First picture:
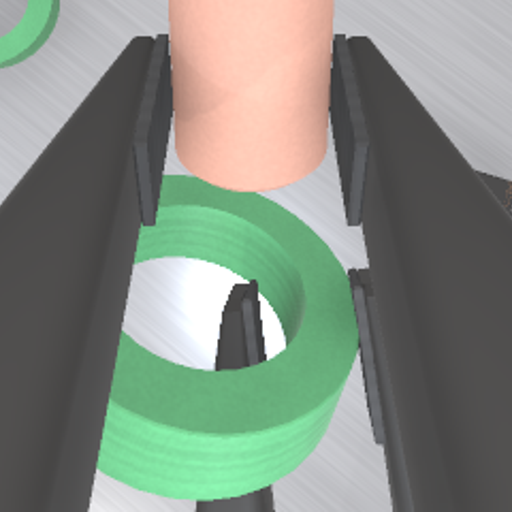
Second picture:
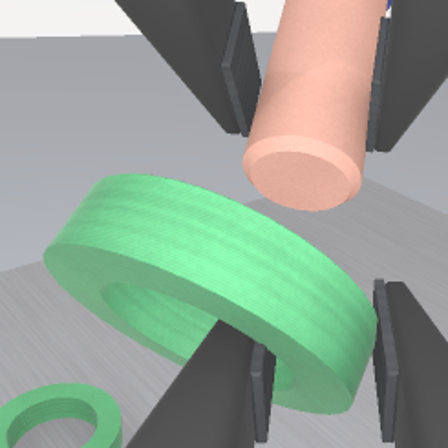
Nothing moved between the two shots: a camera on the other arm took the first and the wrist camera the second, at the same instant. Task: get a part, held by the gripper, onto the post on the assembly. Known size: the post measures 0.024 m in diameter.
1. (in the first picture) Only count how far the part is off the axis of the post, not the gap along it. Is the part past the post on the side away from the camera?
No

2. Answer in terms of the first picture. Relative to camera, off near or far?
Near
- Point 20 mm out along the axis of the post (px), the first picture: (251, 251)

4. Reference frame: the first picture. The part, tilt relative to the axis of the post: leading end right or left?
Right
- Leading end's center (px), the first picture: (204, 276)
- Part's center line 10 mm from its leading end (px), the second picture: (206, 326)
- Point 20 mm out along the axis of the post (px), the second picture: (281, 273)
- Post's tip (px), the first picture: (251, 152)
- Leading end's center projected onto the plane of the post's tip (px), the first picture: (200, 161)
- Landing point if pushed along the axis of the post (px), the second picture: (259, 171)

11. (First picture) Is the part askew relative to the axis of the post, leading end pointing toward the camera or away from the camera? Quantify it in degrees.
0 degrees
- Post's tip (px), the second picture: (300, 183)
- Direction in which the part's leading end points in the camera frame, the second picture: [0.38, -0.81, 0.44]

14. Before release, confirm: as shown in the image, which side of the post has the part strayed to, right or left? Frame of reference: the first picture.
Left

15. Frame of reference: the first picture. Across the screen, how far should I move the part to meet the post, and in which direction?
8.0 mm to the right
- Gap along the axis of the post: 23.0 mm
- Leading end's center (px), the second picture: (233, 277)

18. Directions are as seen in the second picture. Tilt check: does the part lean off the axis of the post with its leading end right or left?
Right

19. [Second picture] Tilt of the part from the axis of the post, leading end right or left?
Right
